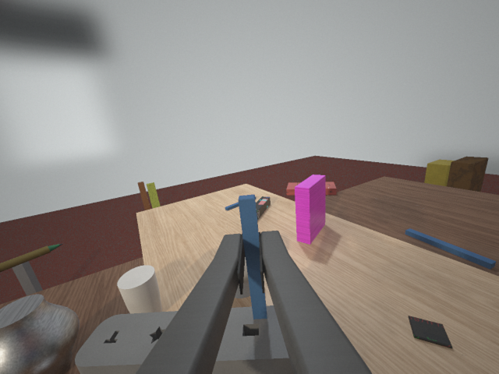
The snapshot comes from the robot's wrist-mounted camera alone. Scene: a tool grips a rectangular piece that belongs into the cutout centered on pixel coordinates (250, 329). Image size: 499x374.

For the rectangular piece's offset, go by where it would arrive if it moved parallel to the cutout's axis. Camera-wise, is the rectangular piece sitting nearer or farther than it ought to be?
farther

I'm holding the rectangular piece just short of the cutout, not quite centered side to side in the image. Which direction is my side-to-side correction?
Leftward.
